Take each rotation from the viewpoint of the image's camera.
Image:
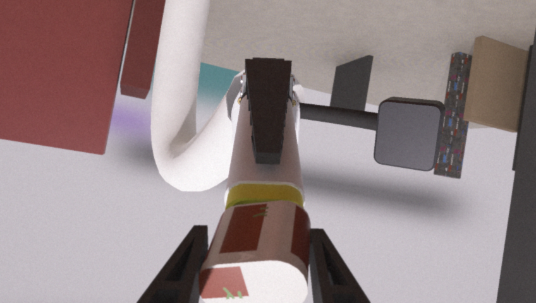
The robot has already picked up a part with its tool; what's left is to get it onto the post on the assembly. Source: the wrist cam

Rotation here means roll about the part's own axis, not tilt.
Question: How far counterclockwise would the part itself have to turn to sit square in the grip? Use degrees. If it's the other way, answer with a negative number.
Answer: -13.9

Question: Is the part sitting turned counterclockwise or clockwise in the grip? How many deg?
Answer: 13.9° counterclockwise
